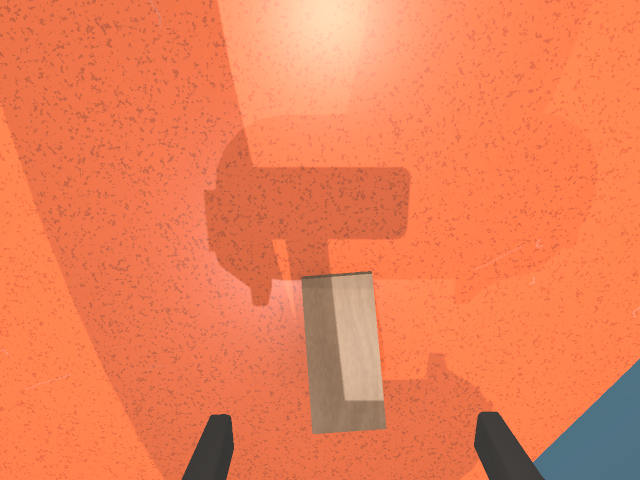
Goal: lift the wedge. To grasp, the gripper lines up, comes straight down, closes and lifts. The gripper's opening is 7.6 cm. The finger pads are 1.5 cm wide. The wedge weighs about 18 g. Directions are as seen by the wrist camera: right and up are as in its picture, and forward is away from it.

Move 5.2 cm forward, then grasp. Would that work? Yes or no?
Yes

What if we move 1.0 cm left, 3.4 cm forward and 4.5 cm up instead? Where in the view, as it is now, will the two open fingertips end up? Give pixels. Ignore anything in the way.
(225, 279) and (418, 277)
